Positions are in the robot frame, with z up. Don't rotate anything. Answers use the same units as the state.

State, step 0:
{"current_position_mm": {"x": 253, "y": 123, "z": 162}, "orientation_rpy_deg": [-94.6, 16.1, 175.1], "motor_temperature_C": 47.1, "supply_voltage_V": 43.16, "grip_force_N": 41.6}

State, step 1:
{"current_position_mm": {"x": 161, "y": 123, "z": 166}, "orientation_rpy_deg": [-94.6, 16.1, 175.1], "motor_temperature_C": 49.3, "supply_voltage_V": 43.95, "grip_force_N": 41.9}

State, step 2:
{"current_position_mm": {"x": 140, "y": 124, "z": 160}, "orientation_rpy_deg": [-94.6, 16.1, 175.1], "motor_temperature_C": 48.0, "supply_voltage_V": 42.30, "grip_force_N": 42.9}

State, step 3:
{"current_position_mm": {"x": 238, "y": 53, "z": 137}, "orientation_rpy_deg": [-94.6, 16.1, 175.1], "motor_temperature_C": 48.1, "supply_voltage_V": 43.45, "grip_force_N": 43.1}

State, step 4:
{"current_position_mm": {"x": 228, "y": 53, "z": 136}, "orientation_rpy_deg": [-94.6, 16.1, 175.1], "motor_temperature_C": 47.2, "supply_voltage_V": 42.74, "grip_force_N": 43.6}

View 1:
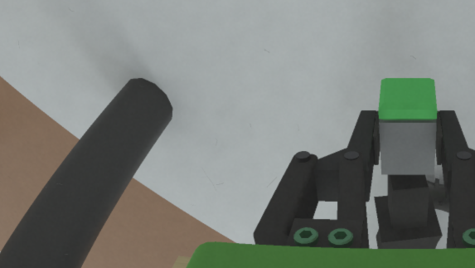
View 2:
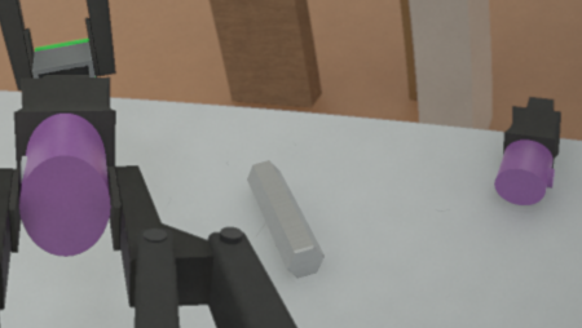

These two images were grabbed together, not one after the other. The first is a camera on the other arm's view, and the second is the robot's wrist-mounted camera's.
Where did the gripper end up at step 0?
{"x": 253, "y": 123, "z": 162}
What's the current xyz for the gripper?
{"x": 228, "y": 53, "z": 136}
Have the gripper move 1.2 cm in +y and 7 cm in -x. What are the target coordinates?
{"x": 158, "y": 65, "z": 136}
